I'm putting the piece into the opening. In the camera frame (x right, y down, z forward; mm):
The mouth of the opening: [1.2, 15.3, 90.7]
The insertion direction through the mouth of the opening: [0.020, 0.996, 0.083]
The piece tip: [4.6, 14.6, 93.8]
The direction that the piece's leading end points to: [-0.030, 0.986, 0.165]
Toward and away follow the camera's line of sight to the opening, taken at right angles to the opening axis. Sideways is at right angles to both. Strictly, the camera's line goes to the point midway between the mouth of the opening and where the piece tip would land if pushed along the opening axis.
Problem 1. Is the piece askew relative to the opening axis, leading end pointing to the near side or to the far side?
far side

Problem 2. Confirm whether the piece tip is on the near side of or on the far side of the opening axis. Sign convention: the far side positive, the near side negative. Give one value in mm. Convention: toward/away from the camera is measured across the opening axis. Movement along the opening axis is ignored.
3.3

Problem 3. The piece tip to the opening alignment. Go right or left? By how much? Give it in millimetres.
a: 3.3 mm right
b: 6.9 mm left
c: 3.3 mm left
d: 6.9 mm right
c

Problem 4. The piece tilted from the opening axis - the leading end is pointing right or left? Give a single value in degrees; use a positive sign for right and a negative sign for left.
-3
